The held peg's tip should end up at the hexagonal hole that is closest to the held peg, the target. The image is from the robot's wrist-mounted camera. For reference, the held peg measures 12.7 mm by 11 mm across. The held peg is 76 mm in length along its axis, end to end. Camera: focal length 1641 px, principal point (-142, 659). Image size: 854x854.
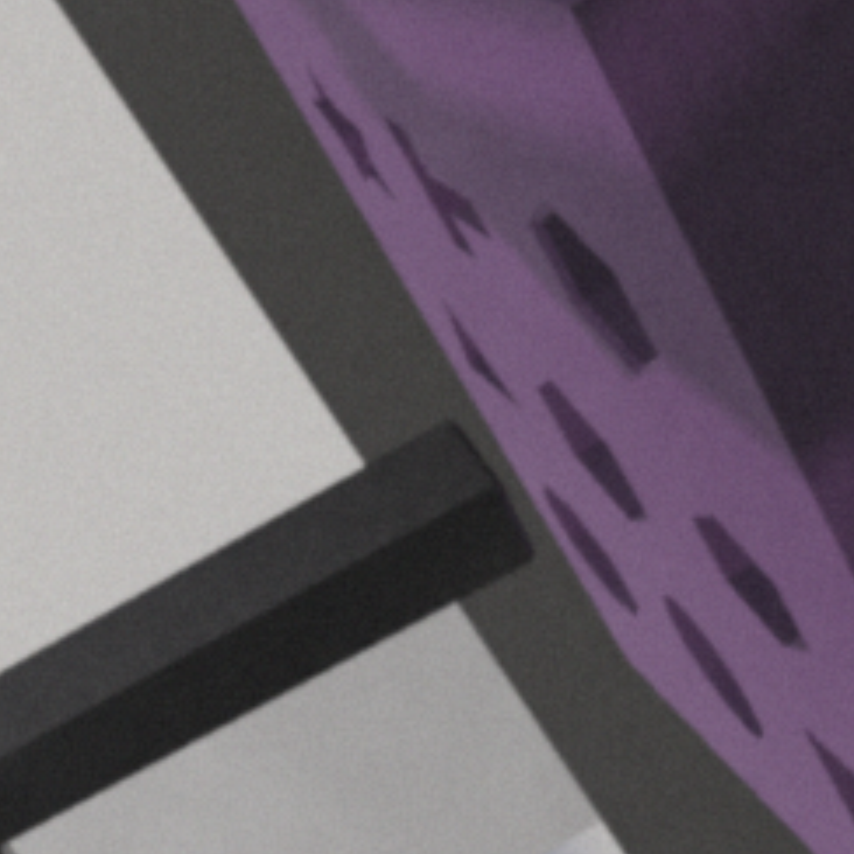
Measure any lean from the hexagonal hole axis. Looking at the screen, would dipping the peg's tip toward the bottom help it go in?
No

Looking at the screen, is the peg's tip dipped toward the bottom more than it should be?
Yes

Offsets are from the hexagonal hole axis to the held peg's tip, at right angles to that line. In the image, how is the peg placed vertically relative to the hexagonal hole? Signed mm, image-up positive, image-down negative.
-7.5 mm

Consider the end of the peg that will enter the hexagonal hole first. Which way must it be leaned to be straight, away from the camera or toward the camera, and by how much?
Toward the camera, 2°
